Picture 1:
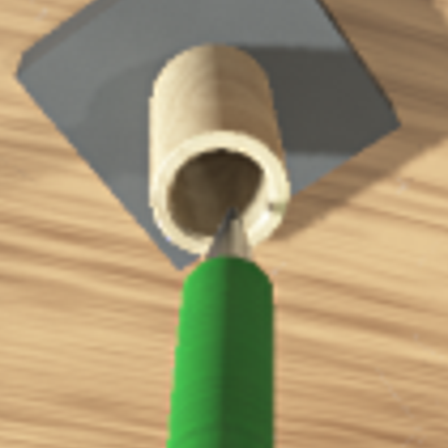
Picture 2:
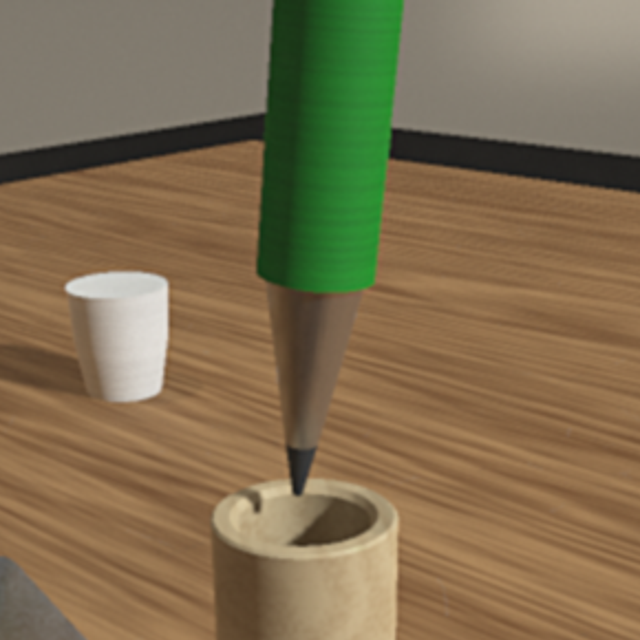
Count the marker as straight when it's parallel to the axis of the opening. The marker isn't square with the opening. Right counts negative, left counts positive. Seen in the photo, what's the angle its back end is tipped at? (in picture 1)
5.0°
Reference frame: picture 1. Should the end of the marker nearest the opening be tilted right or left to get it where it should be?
left
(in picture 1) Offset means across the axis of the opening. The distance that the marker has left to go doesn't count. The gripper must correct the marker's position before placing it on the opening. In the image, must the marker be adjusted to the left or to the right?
To the left
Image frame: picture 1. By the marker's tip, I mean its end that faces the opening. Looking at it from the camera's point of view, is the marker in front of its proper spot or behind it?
behind
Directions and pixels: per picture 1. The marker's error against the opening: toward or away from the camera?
Away
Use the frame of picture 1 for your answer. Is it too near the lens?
No
